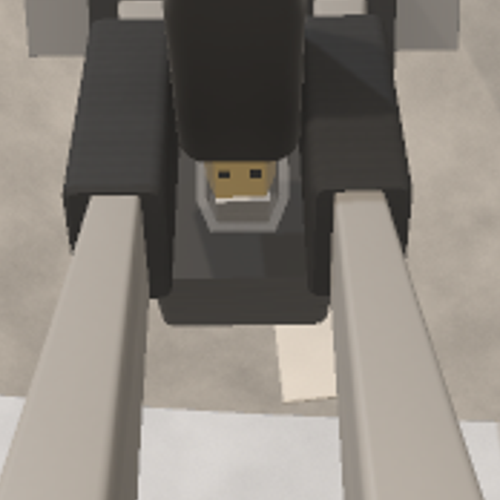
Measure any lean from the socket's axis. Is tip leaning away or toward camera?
toward
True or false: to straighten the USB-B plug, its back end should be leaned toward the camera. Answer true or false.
true
